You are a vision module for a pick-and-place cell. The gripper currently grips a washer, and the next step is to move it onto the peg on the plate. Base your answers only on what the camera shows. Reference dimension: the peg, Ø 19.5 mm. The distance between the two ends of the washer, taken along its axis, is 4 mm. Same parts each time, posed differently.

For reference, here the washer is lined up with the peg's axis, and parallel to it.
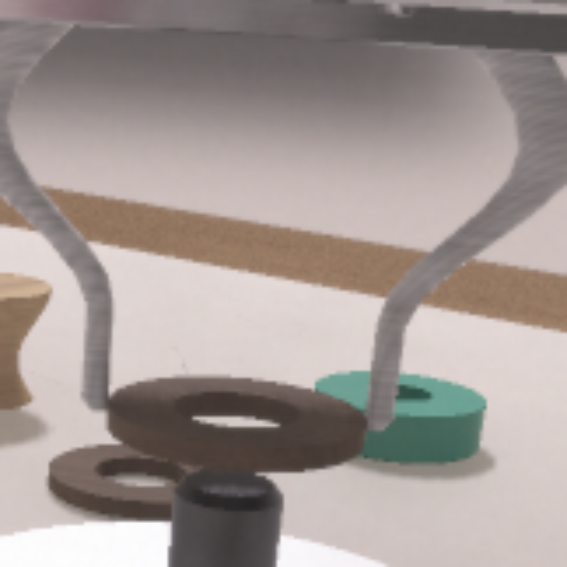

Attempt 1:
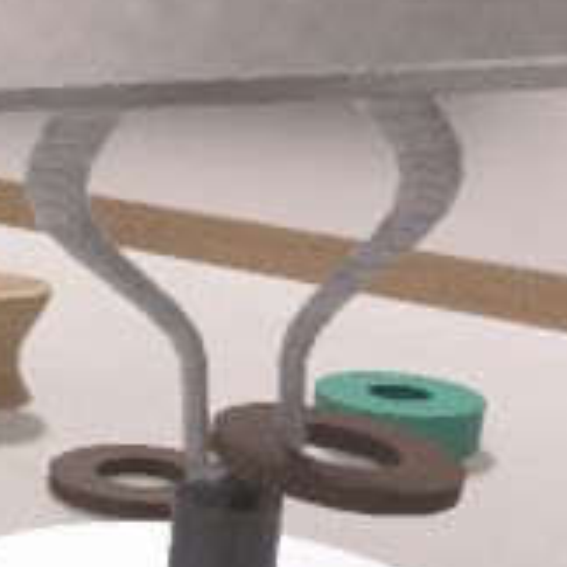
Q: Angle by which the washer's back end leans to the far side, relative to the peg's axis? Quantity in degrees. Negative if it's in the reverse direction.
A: 0

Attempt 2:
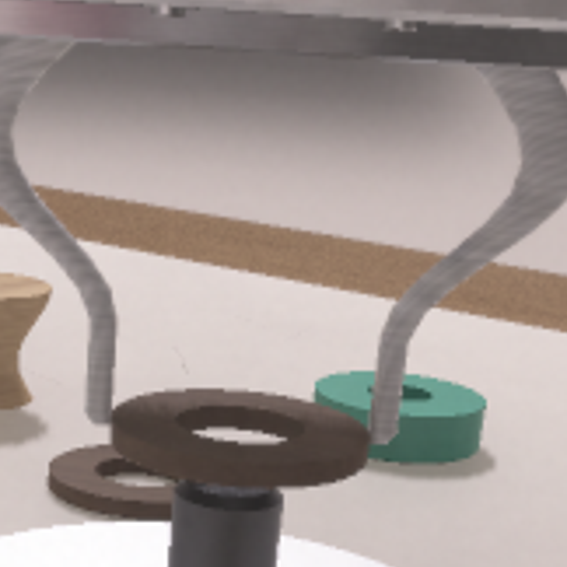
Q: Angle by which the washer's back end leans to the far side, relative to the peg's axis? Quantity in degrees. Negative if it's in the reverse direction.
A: 0

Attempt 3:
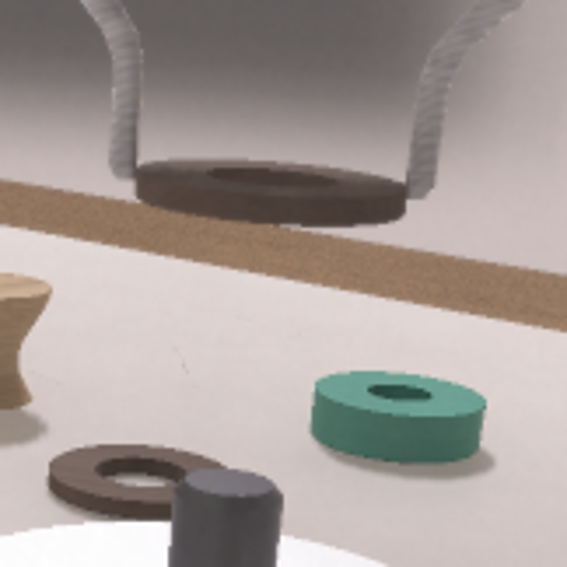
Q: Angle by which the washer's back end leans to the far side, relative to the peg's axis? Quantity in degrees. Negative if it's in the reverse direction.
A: 0
